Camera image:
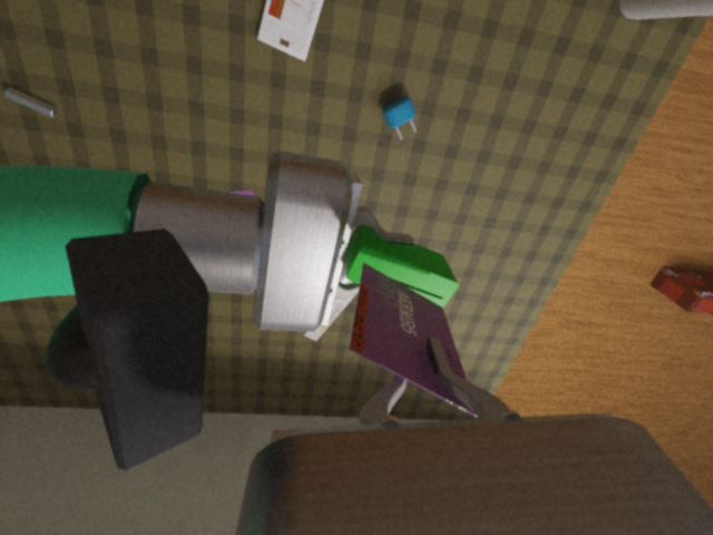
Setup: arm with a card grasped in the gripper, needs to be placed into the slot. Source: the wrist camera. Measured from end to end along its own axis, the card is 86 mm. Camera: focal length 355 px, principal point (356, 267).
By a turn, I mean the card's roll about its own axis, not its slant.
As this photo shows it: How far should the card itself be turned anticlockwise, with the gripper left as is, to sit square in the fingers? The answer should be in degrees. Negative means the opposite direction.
31
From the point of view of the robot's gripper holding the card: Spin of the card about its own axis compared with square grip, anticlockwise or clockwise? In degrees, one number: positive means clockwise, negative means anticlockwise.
31
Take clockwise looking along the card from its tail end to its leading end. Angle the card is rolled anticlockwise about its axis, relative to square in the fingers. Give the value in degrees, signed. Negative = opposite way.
-31
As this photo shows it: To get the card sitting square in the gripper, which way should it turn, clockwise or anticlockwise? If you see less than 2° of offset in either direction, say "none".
anticlockwise
